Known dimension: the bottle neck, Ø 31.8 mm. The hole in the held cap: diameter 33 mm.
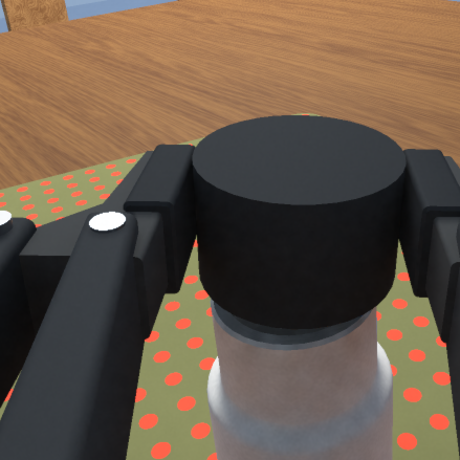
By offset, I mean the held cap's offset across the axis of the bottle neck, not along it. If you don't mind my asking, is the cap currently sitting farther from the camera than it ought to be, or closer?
farther
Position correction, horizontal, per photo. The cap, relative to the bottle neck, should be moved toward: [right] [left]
Left
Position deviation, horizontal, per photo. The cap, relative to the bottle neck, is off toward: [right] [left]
Right
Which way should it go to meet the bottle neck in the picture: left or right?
Left
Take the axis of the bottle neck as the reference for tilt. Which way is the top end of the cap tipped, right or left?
It's tipped right.
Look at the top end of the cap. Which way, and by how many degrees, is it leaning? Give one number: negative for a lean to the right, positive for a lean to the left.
-4.3°
